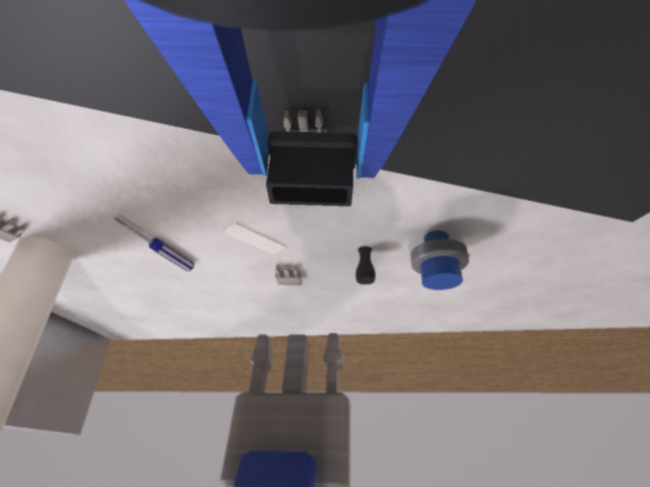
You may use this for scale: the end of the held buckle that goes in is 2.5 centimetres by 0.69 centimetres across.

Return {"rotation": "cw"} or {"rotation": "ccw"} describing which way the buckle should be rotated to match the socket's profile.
{"rotation": "cw"}
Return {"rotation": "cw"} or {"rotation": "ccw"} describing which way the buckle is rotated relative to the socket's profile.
{"rotation": "ccw"}
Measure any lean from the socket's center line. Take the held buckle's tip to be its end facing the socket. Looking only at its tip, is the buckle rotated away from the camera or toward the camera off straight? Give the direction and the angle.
Away from the camera, 9.0°
